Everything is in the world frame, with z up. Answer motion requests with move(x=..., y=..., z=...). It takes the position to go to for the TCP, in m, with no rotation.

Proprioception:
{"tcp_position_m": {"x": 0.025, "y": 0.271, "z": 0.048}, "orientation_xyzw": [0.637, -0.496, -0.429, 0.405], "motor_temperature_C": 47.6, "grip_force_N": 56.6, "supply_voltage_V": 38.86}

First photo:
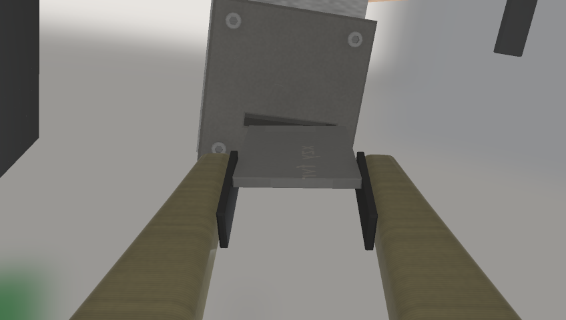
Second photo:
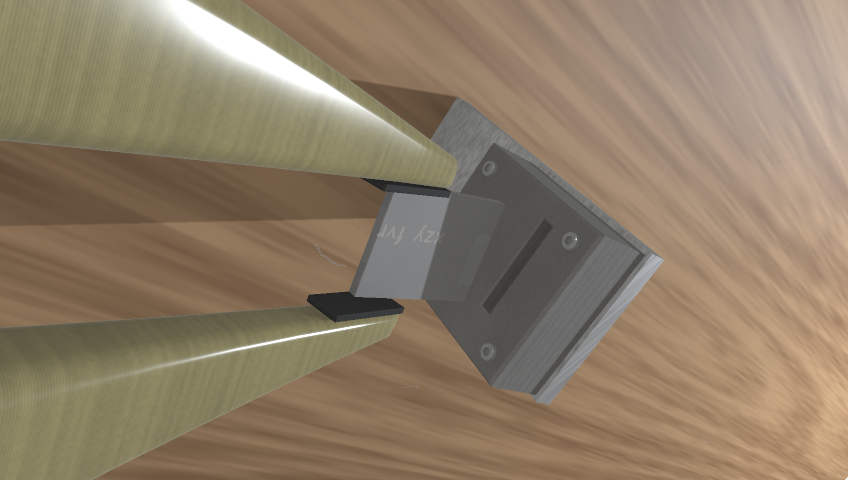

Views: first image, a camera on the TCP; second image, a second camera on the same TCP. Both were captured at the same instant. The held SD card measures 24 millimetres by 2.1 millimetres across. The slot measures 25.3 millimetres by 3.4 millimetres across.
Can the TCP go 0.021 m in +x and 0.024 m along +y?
move(x=0.046, y=0.295, z=0.048)
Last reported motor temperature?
47.6 C
